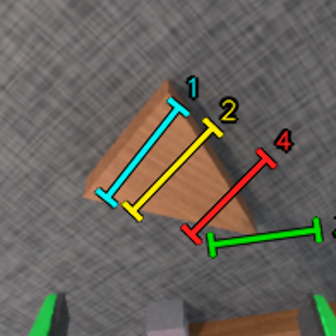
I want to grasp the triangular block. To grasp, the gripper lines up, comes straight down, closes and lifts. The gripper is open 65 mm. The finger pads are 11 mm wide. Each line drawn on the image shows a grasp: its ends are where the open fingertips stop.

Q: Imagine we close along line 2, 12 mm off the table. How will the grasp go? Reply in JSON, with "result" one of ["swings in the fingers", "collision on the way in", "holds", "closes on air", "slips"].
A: {"result": "holds"}
